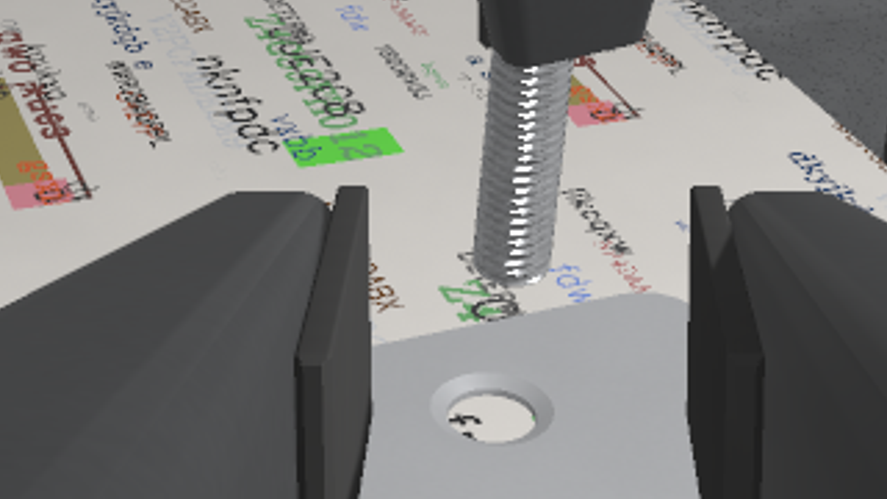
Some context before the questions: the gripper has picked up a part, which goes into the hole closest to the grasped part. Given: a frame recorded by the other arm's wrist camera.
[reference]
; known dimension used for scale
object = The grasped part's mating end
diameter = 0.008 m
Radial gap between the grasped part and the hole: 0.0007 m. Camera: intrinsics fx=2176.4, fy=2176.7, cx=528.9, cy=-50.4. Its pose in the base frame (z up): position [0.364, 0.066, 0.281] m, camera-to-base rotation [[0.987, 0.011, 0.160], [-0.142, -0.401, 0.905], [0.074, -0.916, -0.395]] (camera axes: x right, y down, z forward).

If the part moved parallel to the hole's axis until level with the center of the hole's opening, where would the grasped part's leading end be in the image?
(498, 419)
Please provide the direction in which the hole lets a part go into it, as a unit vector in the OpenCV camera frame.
[-0.07, 0.92, 0.39]
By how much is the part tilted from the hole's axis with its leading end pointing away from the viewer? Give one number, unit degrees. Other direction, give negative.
9
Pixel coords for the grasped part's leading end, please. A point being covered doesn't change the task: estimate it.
(511, 262)
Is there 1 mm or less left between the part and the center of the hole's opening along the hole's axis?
no
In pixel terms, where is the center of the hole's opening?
(492, 408)
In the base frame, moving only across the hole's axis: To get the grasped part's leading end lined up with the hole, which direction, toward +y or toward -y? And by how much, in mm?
2.0 mm +y
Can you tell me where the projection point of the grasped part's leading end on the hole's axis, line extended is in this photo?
(504, 252)
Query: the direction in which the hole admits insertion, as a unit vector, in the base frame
[0.00, 0.00, -1.00]
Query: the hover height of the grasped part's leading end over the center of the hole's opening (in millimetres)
18.8
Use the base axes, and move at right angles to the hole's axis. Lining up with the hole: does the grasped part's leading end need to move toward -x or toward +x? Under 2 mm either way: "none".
none
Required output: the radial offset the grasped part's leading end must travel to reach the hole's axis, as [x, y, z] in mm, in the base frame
[-0.4, 2.0, 0.0]
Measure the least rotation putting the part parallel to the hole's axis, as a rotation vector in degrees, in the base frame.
[-9, 1, 0]
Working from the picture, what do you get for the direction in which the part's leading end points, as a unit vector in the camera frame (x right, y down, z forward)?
[-0.08, 0.84, 0.53]
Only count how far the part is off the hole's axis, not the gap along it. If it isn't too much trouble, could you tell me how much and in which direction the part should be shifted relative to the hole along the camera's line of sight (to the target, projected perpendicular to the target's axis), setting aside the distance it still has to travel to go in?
1.9 mm away from the camera
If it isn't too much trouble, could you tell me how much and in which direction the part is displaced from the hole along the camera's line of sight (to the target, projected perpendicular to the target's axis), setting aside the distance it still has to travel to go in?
1.9 mm toward the camera
